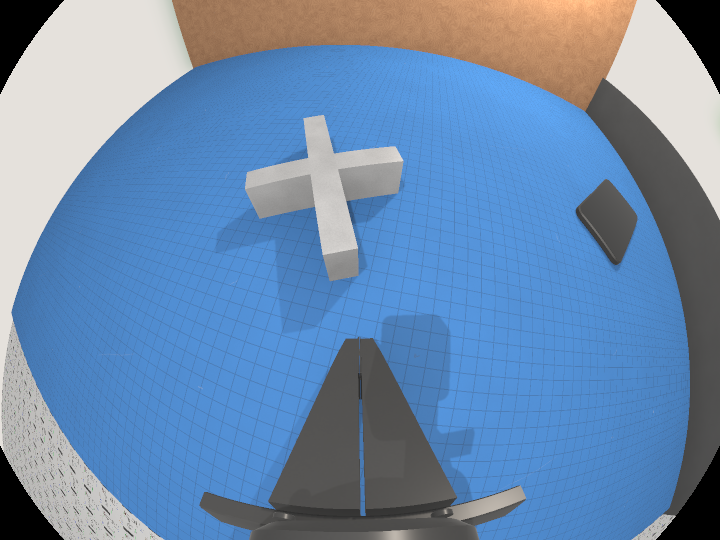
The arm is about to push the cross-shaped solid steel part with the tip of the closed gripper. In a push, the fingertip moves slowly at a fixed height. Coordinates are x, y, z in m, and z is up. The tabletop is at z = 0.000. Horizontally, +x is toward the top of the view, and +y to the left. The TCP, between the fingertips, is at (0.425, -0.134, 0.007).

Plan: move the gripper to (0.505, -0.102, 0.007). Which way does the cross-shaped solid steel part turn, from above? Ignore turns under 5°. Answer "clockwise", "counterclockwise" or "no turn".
clockwise

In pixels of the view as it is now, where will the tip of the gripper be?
(311, 226)

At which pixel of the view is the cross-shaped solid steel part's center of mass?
(325, 180)
